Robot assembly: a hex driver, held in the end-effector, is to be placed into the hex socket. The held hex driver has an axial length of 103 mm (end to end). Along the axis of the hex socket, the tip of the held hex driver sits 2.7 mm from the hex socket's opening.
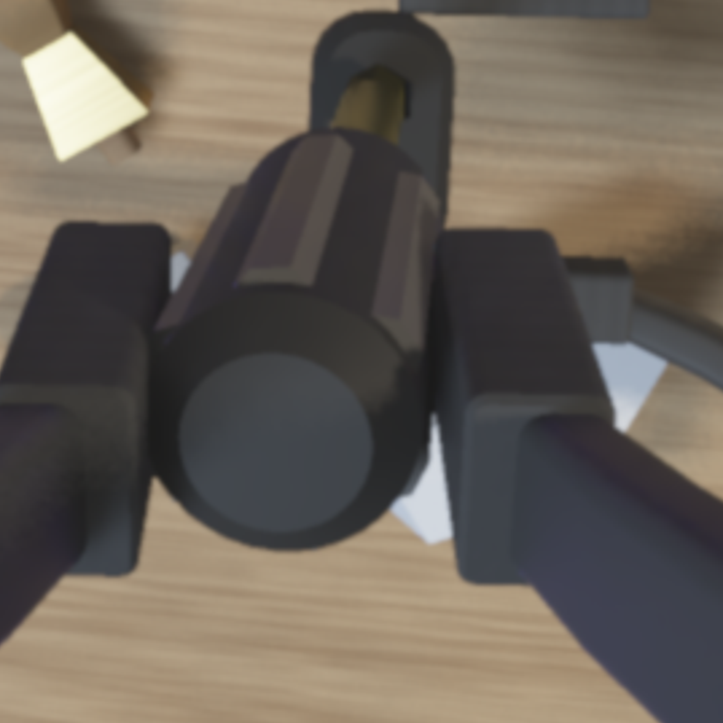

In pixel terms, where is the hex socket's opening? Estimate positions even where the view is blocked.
[382, 99]
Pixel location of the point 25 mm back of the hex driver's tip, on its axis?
[361, 144]
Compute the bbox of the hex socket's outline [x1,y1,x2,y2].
[352, 66, 412, 130]
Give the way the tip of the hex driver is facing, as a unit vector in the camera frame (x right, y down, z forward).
[0.13, -0.33, 0.93]
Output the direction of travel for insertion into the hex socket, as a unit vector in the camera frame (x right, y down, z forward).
[0.02, -0.21, 0.98]
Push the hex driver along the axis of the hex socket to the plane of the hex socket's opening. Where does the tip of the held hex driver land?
[375, 90]
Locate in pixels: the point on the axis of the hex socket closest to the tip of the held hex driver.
[383, 101]
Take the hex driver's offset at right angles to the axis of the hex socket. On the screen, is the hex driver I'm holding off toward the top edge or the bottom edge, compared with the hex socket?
top
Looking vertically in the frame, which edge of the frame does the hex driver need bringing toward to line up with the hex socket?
The bottom edge
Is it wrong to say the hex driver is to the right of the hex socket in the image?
Yes
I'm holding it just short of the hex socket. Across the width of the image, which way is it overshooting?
To the left.
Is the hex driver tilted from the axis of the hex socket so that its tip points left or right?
Right
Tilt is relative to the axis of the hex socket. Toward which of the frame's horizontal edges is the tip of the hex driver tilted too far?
Toward the top edge
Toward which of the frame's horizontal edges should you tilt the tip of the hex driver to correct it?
Toward the bottom edge
